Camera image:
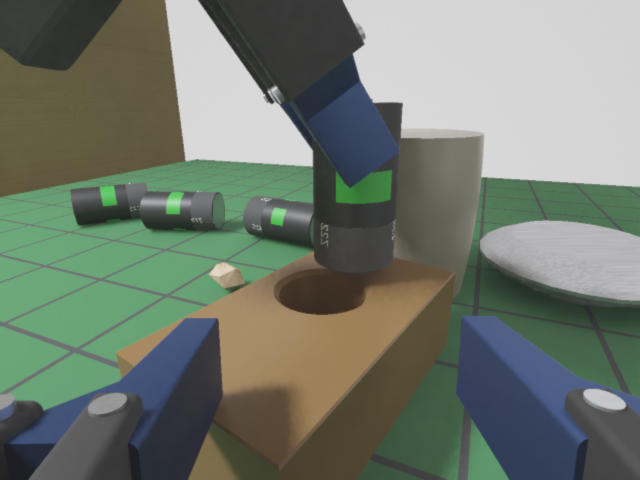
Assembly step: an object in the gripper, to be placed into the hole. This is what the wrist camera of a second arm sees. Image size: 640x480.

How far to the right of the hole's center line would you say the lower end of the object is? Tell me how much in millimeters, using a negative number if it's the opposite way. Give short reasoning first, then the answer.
Bottom at (353, 256), hole at (322, 288)
Gap along the axis ≈ 6.2 mm
Pushed straight in, it lands at (352, 270)
Its miss has a component of 30.2 px to the right
Scale that way ≈ 2.48 px/mm
Offset = 30.2 / 2.48 = 12.2 mm
Final answer: 12.2
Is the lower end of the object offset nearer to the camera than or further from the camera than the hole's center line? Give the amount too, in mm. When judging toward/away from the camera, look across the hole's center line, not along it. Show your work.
Bottom at (353, 256), hole at (322, 288)
Gap along the axis ≈ 6.2 mm
Pushed straight in, it lands at (352, 270)
Its miss has a component of 19.1 px further from the camera
Scale that way ≈ 1.1 px/mm
Offset = 19.1 / 1.1 = 17.4 mm
Final answer: 17.4 mm further
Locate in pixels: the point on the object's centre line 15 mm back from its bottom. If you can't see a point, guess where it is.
(354, 222)
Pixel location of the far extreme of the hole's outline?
(324, 270)
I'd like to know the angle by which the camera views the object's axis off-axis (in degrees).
67
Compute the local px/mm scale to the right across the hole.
2.6
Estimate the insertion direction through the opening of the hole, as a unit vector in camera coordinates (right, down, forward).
[0.01, 0.94, 0.34]
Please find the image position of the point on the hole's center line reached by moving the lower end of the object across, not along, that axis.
(322, 274)
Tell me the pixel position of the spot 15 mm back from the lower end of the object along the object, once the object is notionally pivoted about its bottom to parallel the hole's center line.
(354, 222)
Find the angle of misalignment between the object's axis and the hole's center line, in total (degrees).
0
